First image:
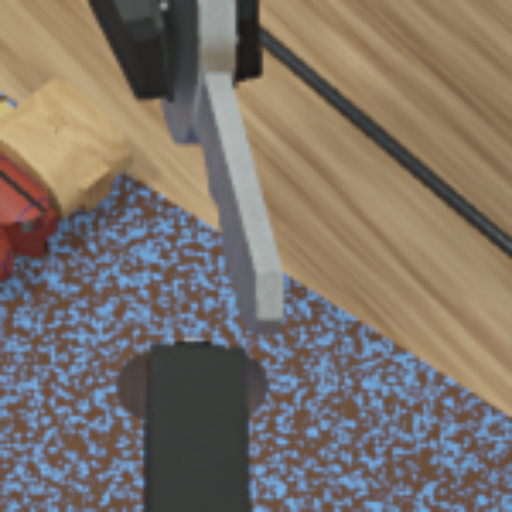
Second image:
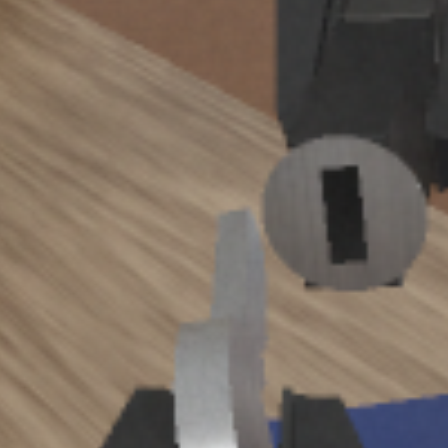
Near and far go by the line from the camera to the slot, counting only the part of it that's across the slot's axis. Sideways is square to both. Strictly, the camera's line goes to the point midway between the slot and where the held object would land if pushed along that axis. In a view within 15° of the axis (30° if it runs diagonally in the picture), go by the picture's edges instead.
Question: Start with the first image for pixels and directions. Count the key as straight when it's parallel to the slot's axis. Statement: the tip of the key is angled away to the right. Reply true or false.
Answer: true
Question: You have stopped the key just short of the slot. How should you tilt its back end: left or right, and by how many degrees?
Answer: Right, 10°
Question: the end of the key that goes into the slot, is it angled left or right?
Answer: right
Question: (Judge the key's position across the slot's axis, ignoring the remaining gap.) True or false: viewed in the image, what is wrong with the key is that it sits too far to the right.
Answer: True
